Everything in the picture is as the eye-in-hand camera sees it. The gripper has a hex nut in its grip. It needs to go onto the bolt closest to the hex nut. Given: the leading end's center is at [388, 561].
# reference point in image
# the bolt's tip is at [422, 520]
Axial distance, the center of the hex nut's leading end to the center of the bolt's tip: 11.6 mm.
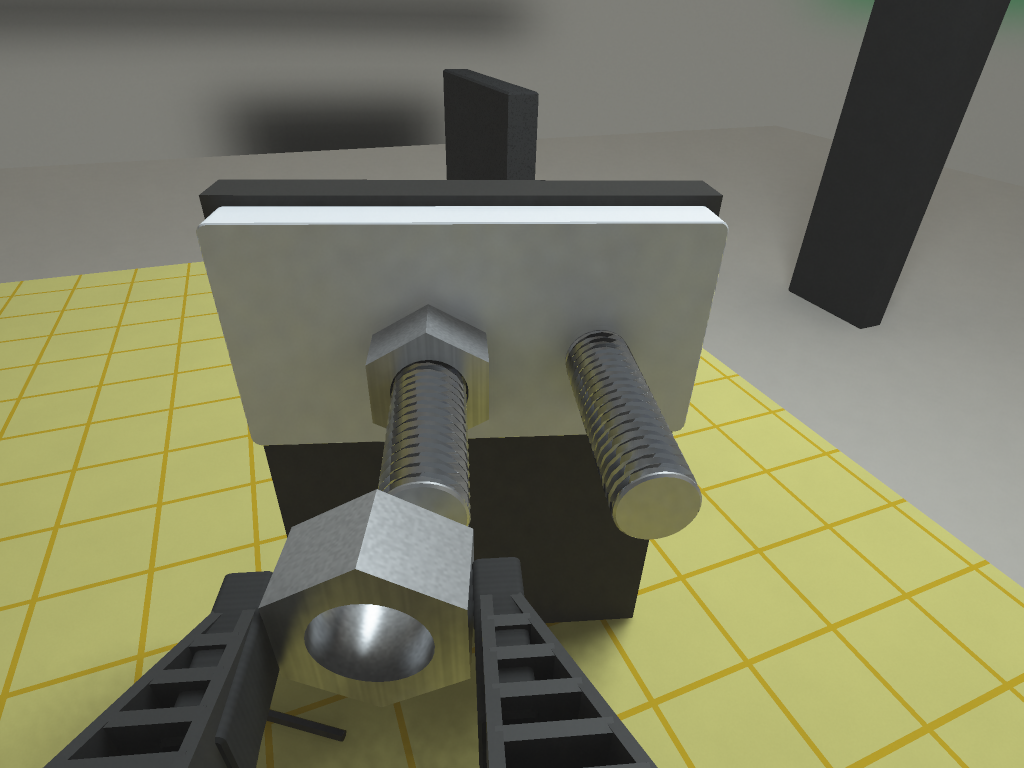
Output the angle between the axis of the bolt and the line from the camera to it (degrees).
46°
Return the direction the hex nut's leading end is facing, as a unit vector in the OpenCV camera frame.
[0.00, -0.55, 0.84]
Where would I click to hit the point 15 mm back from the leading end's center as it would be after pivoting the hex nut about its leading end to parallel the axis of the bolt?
[380, 634]
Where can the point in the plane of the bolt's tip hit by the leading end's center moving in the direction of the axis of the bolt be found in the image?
[393, 516]
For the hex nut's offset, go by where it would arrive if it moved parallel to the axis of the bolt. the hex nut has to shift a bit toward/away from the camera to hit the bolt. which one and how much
away, 0.7 mm
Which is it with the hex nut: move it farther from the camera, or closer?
Move it farther from the camera, 0.7 mm.
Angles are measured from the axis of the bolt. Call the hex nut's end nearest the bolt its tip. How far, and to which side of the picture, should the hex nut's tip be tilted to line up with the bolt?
5° to the left
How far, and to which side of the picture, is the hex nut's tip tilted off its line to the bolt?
5° to the right
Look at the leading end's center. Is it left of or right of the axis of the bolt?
left
